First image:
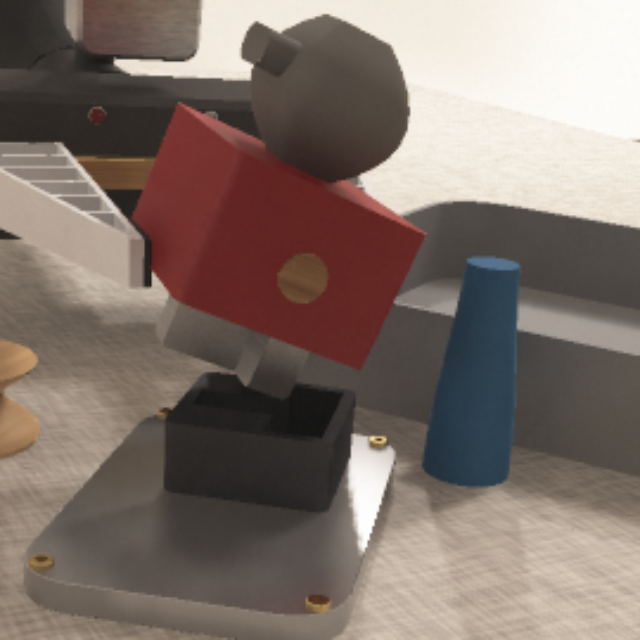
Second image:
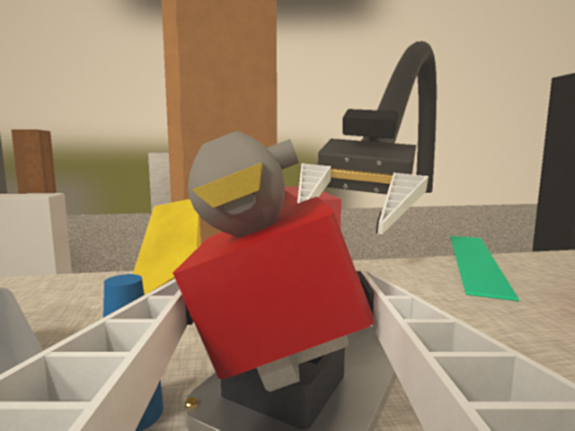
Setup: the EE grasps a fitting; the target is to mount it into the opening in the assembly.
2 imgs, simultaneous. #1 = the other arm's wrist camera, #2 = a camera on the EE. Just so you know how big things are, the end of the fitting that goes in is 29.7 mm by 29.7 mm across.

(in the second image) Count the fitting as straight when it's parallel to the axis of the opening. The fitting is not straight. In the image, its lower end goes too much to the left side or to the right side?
right

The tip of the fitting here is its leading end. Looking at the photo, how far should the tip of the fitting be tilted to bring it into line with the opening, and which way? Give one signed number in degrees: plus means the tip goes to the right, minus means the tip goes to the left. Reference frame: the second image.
-21.2°

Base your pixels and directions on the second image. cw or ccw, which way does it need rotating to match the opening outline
cw

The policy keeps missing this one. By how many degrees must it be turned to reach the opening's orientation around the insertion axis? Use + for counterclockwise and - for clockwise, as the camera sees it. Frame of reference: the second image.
-29.6°

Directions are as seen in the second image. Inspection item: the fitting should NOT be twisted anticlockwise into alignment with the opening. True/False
True

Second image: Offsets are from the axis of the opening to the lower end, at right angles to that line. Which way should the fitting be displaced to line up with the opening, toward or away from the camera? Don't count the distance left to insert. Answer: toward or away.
away

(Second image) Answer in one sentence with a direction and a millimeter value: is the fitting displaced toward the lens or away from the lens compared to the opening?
It is displaced 16 mm toward the lens.

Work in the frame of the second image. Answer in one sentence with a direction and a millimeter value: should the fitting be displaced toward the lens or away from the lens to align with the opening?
It should be displaced 16 mm away from the lens.

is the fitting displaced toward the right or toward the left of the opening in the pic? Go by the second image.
toward the right
